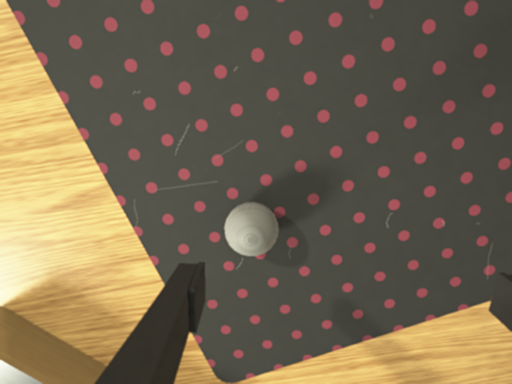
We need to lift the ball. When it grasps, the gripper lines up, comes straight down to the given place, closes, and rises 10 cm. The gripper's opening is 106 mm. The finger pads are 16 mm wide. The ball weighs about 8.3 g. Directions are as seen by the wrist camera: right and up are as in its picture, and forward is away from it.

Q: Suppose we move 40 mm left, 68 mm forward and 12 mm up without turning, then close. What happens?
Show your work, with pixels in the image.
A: Open fingertips: [154, 227] and [336, 233]
Their height above the table: 8 mm
Way in: clear.
The fingers overlap it by 22 mm from their tips.
Width at the pads: 29 mm
Once gripped, the pads press on it head-on.
Weight: about 8.3 g
Center of mass: [251, 229], 4 mm horizontally from the middle of where it's gripped
The pads can hold that.
Answer: It's held firmly, and lifts cleanly.

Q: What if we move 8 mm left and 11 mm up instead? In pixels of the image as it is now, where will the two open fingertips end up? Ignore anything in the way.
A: [184, 252] and [470, 262]

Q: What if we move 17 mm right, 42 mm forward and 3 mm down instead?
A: [251, 263] and [464, 270]

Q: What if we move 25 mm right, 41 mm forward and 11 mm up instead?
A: [268, 236] and [482, 244]
